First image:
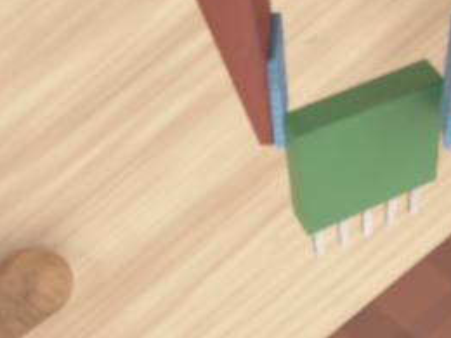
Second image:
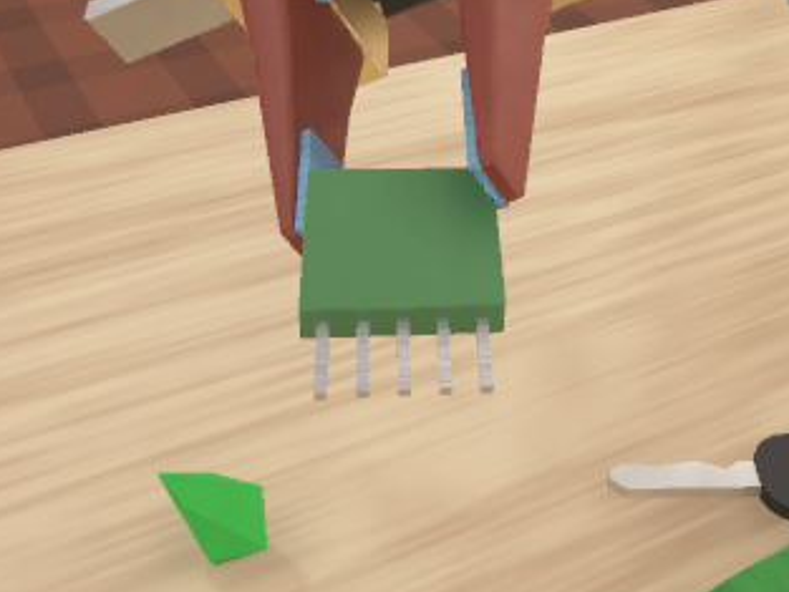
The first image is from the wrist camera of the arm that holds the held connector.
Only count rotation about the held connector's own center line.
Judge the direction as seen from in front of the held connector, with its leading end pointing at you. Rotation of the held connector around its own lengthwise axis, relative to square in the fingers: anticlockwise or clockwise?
clockwise
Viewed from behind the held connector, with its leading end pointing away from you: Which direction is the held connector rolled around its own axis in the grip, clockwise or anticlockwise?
anticlockwise
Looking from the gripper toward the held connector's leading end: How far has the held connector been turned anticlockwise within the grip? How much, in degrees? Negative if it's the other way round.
28.3
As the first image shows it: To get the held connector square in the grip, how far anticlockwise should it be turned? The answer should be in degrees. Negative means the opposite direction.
-28.3
